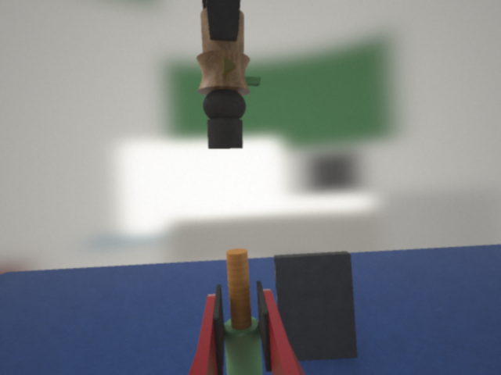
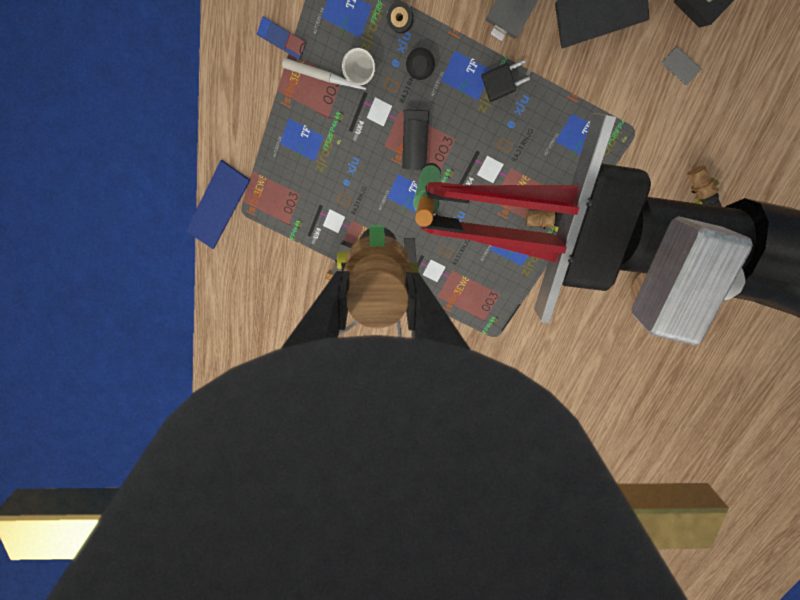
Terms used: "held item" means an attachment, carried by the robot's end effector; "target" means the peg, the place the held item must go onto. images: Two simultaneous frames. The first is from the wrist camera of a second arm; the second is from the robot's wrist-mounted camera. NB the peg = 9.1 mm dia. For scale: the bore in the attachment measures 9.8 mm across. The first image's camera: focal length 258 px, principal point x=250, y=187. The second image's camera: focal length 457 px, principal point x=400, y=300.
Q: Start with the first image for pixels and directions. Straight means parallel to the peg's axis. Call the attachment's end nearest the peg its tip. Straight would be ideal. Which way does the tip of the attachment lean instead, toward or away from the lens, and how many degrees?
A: Away from the lens, 7°

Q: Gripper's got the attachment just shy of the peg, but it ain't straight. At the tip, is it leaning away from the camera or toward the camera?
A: Away

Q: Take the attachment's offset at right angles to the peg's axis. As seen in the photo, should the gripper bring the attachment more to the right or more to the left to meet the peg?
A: It should bring it more to the right.

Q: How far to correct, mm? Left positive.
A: -2.0 mm

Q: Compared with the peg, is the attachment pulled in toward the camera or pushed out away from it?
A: Pushed out

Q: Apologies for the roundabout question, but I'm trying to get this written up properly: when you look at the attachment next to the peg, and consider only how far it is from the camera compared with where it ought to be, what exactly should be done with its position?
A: Move it closer to the camera

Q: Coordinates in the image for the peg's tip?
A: x=236, y=251

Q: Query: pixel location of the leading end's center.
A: x=225, y=149

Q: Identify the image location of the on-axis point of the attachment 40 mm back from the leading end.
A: x=223, y=62

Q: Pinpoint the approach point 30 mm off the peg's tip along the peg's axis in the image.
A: x=232, y=181

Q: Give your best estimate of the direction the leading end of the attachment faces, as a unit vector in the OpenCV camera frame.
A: [0.01, 0.99, 0.15]

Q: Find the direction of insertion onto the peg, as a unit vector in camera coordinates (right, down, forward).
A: [0.06, 1.00, 0.03]

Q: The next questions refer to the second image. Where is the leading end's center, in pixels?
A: x=378, y=245

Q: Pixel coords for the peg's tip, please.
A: x=423, y=218

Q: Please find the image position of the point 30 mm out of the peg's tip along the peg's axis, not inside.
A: x=421, y=235

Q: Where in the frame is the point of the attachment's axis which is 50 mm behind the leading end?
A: x=377, y=289

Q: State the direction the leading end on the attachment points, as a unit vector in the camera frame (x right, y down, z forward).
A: [-0.04, -0.41, 0.91]

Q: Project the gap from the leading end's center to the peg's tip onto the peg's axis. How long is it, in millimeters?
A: 46.1 mm

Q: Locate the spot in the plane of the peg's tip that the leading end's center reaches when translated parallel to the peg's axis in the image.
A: x=389, y=216

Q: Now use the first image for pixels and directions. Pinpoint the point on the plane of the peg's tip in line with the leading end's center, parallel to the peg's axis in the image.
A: x=231, y=241
